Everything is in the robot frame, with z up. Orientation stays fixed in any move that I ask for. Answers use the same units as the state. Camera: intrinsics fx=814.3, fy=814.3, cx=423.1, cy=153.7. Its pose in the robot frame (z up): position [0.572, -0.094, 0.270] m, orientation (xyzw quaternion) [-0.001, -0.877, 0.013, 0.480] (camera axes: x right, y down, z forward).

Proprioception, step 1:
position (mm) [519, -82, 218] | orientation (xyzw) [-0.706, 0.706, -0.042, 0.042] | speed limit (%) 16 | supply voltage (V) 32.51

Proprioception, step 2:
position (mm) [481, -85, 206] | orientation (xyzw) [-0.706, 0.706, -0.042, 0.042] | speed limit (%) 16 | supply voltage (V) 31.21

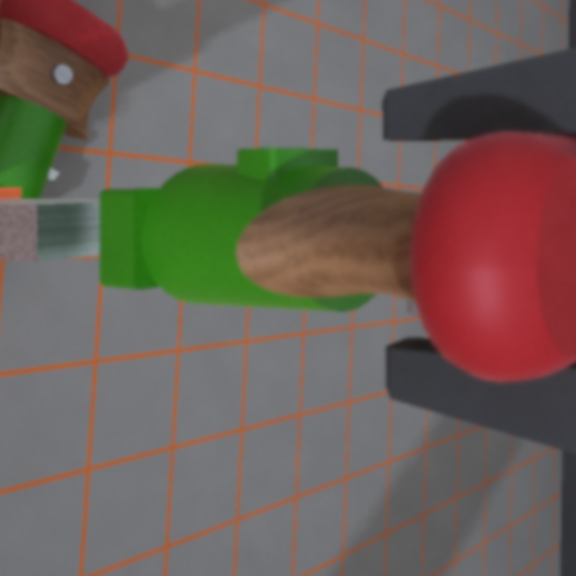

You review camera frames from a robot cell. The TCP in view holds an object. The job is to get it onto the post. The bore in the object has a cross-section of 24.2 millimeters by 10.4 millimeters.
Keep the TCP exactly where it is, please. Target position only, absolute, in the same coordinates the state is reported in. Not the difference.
[481, -85, 206]
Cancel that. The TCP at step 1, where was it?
[519, -82, 218]
